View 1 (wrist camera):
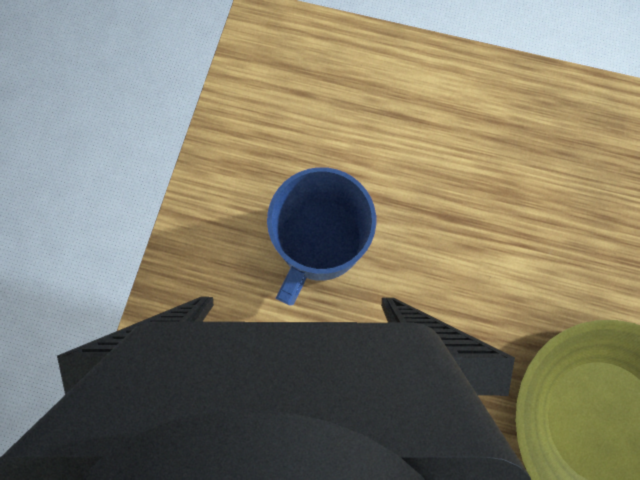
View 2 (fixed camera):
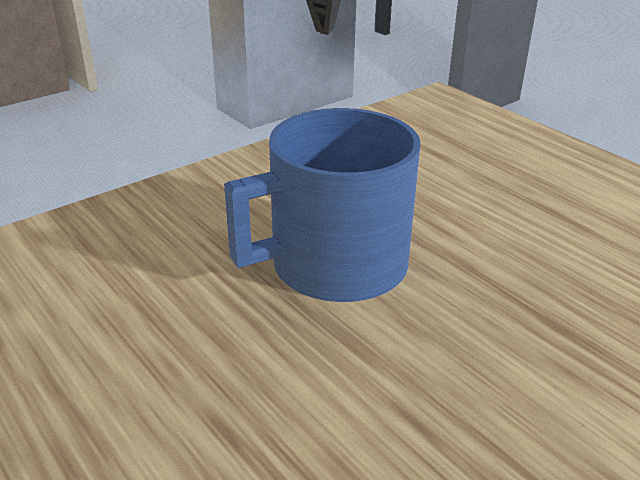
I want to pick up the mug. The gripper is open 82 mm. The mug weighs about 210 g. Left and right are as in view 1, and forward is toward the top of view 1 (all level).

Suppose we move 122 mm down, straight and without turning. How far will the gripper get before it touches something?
All the way

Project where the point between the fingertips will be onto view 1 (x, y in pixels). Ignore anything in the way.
(306, 301)

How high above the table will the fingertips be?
41 mm
